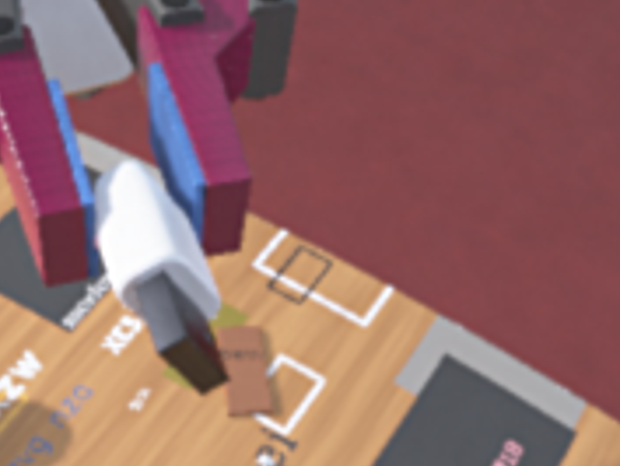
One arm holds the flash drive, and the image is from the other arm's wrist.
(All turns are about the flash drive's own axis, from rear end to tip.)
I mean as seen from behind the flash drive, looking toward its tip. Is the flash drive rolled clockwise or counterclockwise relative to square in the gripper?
Clockwise
